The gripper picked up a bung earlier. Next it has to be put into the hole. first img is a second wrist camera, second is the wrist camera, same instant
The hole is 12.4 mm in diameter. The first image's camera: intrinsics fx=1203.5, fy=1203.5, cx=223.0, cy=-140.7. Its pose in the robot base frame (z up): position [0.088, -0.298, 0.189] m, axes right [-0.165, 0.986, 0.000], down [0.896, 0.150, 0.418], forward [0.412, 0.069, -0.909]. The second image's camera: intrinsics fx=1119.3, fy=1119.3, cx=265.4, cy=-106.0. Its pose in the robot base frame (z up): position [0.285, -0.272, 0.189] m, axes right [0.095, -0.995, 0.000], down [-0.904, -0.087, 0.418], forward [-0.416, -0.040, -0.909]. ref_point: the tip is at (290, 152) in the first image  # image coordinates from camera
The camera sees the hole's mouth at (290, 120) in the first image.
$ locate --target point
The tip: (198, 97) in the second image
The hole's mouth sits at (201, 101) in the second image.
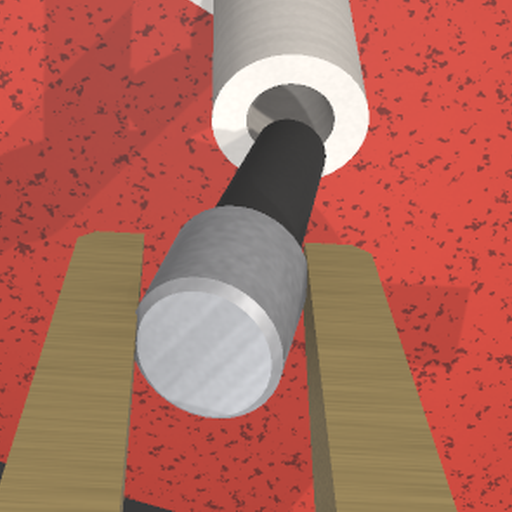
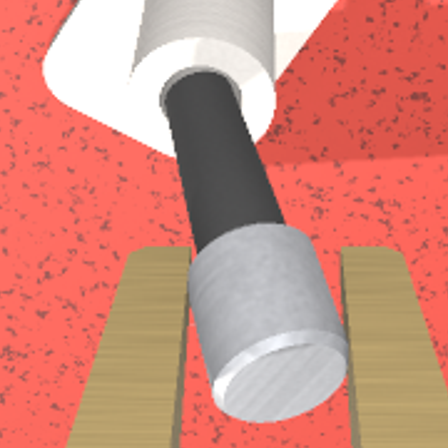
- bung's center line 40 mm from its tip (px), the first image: (217, 321)
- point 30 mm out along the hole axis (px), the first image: (303, 278)
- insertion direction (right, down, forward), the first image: [0.00, -0.42, 0.91]
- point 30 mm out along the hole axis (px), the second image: (188, 243)
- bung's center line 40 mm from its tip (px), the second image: (272, 339)
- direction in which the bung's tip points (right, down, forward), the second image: [-0.26, -0.56, 0.79]
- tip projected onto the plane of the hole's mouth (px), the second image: (199, 84)
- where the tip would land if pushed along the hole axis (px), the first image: (289, 137)
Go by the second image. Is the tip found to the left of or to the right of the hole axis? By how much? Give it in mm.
left, 0.4 mm
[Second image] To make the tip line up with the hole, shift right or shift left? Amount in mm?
right, 0.4 mm
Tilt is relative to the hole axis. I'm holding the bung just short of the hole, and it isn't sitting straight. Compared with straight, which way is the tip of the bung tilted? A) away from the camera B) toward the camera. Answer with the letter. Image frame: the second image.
B
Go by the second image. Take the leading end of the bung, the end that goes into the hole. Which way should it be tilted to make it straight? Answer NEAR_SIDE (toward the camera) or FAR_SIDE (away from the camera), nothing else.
FAR_SIDE
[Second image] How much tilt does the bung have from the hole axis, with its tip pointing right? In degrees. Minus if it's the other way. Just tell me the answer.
-16
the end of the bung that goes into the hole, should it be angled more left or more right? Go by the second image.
right
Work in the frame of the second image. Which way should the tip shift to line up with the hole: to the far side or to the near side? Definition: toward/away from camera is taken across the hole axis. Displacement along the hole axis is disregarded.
far side
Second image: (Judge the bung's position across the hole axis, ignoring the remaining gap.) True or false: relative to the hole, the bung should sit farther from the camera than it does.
True
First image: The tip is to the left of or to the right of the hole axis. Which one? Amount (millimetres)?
left, 0.4 mm
